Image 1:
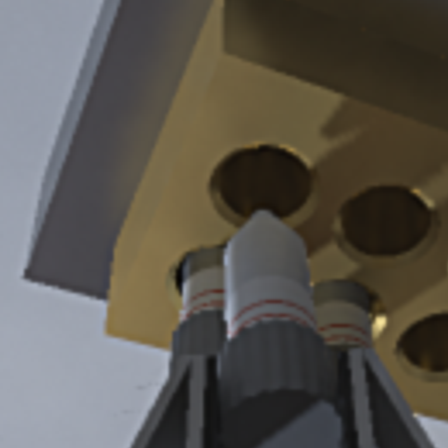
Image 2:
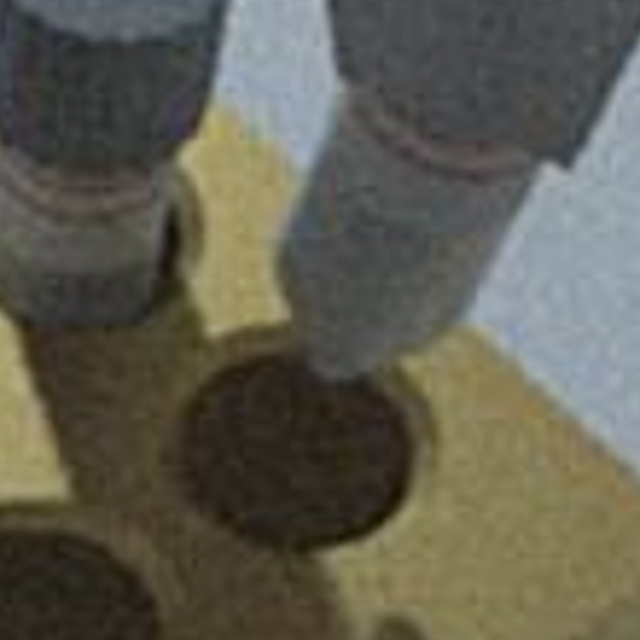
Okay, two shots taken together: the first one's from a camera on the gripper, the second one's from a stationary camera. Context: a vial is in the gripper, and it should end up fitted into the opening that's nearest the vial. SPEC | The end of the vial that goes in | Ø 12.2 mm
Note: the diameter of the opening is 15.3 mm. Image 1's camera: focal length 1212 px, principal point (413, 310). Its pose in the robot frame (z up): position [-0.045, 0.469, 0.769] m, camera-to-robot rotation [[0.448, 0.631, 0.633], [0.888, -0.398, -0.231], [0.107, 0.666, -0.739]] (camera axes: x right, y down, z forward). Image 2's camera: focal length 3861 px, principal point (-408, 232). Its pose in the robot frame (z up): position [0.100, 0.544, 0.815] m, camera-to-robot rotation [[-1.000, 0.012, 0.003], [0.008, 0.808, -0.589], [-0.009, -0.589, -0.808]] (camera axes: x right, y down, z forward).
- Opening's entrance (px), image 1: (265, 189)
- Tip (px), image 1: (262, 218)
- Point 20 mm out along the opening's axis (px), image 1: (267, 268)
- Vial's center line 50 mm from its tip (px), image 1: (281, 431)
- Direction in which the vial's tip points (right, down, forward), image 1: [-0.15, -0.59, 0.80]
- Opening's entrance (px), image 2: (299, 437)
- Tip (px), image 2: (332, 360)
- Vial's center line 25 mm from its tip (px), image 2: (432, 141)
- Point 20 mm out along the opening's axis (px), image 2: (346, 254)
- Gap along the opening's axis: 8.6 mm
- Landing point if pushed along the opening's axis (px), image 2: (313, 435)
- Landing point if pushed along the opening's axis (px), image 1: (261, 186)
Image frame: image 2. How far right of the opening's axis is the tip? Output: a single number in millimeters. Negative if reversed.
0.8
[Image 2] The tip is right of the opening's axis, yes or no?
Yes
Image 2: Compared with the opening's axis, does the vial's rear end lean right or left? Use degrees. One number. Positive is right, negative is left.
5.3
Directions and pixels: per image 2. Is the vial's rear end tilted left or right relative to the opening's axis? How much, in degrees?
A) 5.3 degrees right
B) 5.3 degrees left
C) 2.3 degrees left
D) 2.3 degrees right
A
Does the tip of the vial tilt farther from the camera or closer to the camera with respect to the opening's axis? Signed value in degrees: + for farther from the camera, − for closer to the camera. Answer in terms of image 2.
3.1
